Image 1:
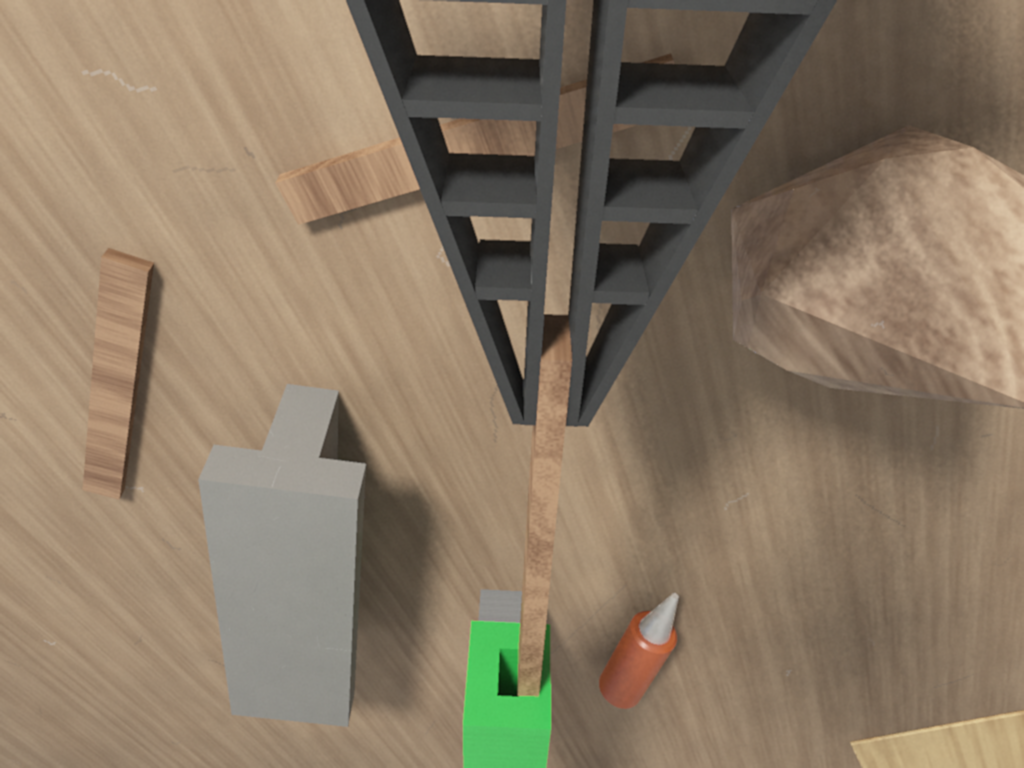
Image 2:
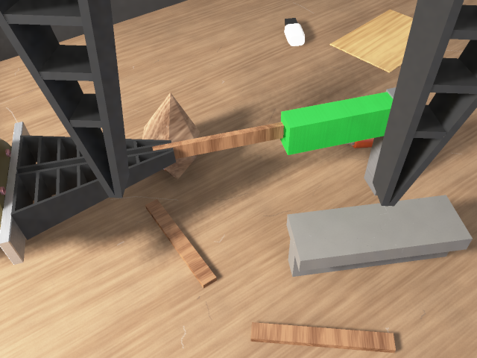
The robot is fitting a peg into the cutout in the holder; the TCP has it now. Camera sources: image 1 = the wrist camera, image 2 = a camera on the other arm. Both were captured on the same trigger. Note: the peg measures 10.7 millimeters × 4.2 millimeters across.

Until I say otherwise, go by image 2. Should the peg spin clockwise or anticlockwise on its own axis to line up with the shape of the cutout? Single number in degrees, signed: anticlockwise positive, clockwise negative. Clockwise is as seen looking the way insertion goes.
-1
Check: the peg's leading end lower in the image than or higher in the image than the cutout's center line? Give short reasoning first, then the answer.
Leading end at [282, 130], cutout at [284, 133]
Gap along the axis ≈ 0.1 mm
Pushed straight in, it lands at [282, 129]
Its miss has a component of 4.0 px toward the top of the picture
Scale that way ≈ 1.49 px/mm
Offset = 4.0 / 1.49 = 2.7 mm
=> Higher
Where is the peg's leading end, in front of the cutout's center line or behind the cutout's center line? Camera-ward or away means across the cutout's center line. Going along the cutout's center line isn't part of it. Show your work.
Image 2: leading end at [282, 130], cutout at [284, 133]
Image 1: leading end at [528, 672], cutout at [508, 672]
Let g be the gap along the axis, d the offset away from image 2's camera, and s the offset downward in image 2
s ≈ -2.6 mm
In image 2 it looks 1.0 mm out along the axis: 0.96 g + 0.27 d = 1.0
In image 1 it looks 4.0 mm across the axis (right is positive): 0.73 d - 0.69 s = 4.0
Solving: g = 0.2 mm, d = 3.0 mm
=> Behind
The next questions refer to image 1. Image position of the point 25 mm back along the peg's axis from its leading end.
[533, 600]
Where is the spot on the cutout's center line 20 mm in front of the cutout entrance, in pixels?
[511, 616]
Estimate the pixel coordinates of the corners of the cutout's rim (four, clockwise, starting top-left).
[499, 648], [520, 649], [518, 697], [497, 696]
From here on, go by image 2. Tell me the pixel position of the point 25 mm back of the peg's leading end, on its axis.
[246, 136]
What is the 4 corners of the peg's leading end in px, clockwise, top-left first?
[281, 121], [283, 125], [283, 138], [281, 134]
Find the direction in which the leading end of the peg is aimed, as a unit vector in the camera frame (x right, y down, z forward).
[0.97, -0.20, 0.14]
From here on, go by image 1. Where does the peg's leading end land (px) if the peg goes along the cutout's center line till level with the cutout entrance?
[528, 672]
